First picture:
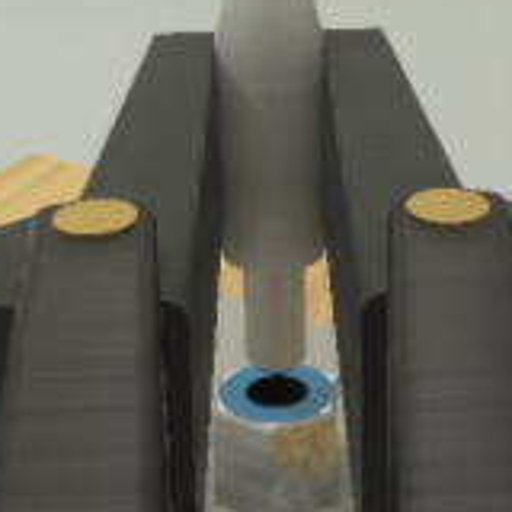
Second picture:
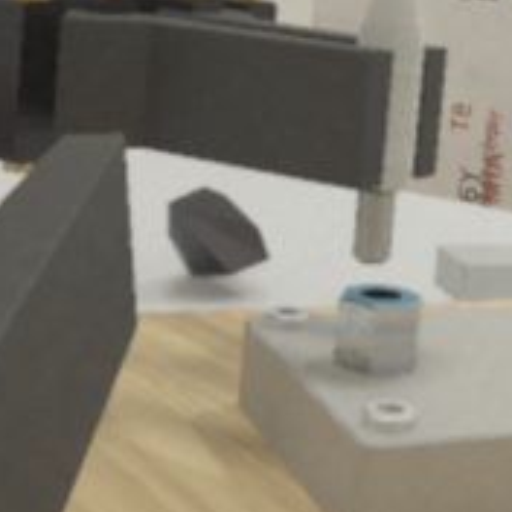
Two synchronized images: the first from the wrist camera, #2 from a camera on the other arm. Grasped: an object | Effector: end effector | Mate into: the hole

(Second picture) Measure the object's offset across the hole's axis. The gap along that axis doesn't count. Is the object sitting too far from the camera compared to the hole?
Yes

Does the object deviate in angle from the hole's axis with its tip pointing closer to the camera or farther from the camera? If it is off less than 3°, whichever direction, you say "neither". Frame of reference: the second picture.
neither
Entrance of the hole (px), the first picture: (276, 391)
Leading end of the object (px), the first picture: (276, 363)
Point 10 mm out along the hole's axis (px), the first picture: (274, 292)
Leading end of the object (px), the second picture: (370, 261)
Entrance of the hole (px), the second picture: (381, 294)
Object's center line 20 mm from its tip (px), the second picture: (383, 120)
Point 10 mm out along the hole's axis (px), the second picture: (388, 224)
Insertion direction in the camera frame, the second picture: [-0.09, 0.99, 0.09]
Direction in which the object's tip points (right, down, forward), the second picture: [-0.09, 0.99, 0.09]
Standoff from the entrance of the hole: 4.2 mm
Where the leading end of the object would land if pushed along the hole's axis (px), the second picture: (368, 291)
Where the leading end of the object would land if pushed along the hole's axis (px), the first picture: (277, 405)
